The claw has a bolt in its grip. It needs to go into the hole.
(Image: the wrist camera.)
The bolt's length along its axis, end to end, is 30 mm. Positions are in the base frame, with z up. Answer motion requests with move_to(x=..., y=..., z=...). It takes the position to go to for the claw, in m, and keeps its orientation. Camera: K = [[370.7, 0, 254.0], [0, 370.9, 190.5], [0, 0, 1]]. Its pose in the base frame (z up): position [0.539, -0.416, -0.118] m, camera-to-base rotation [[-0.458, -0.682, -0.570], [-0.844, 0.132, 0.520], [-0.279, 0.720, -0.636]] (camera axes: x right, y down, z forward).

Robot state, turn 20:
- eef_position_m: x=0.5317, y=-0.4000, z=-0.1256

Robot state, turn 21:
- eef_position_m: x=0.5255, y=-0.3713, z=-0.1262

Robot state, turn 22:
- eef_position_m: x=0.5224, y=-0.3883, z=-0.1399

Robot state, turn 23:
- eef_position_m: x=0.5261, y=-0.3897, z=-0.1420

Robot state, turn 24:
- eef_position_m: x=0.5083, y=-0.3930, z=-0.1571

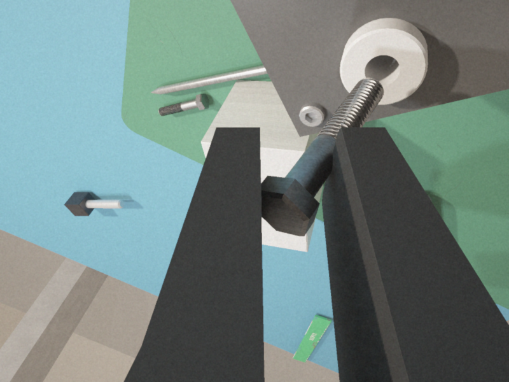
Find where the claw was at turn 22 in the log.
x=0.5224, y=-0.3883, z=-0.1399

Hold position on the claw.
move_to(x=0.5083, y=-0.3930, z=-0.1571)
